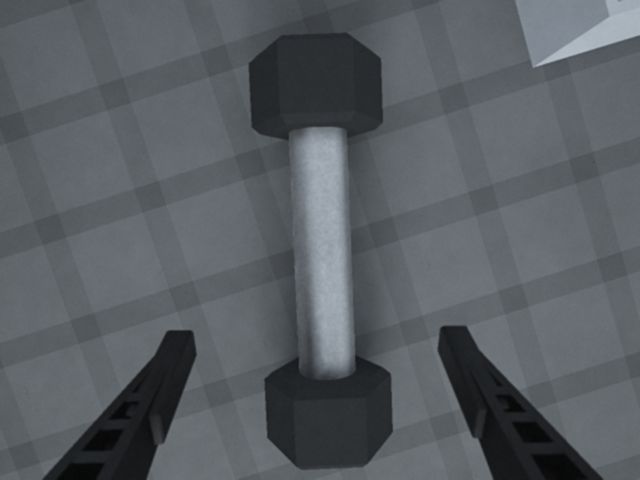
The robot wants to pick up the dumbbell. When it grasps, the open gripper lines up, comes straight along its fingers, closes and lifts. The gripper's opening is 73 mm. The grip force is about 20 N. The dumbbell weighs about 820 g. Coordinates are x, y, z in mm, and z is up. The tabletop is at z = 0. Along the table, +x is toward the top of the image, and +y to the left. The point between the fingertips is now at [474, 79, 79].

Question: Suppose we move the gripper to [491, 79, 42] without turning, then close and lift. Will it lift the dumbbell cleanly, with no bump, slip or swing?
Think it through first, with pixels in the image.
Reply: Open fingertips: [219, 270] and [412, 267]
Their height above the table: 42 mm
Way in: clear.
Between the pads: nothing. They close 7 mm short of it.
Answer: No
